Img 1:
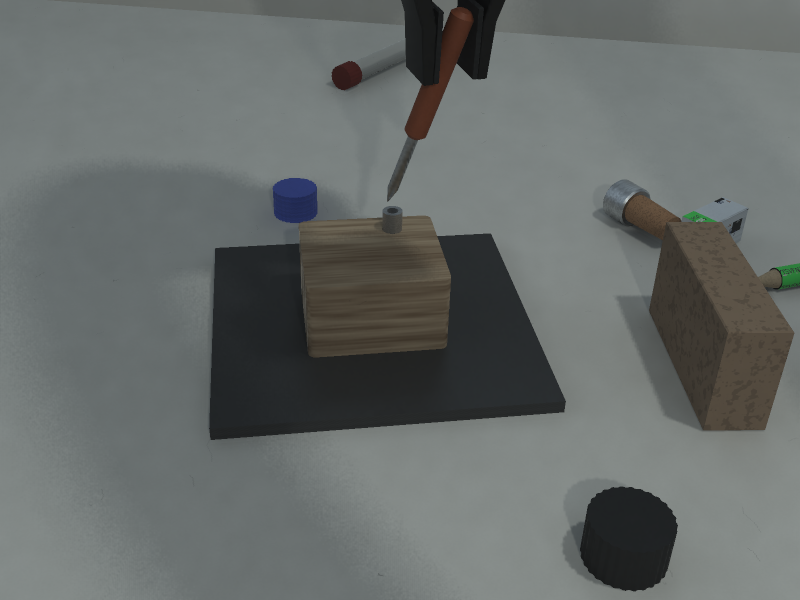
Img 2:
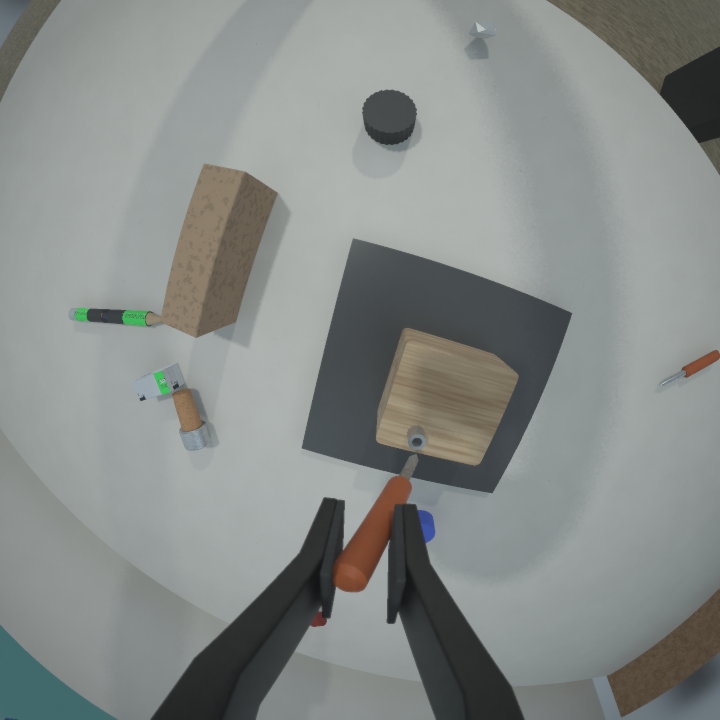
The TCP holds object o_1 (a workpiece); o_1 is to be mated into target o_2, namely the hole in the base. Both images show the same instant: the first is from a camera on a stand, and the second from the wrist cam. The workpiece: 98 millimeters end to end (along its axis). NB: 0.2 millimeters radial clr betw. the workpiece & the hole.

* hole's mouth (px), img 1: (392, 210)
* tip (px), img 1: (387, 201)
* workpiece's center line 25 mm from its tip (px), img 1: (405, 157)
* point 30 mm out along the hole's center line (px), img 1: (393, 151)
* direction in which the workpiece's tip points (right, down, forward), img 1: [-0.33, 0.75, 0.58]
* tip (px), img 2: (415, 454)
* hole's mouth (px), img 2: (417, 442)
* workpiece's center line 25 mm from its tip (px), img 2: (406, 474)
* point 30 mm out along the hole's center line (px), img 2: (422, 477)
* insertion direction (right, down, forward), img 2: [0.08, -0.27, 0.96]
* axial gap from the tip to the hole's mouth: 1.5 mm
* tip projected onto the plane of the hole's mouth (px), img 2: (415, 453)
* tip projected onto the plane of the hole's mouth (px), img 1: (387, 204)
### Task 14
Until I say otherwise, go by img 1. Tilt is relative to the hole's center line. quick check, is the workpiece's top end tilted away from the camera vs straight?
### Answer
no
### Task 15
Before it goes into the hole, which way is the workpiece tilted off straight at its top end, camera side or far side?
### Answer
Camera side
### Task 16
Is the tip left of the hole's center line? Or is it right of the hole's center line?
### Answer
left
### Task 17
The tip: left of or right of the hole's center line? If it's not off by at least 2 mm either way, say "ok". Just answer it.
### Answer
left
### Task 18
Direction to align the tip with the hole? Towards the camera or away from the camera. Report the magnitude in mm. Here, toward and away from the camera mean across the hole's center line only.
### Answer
towards, 6.3 mm
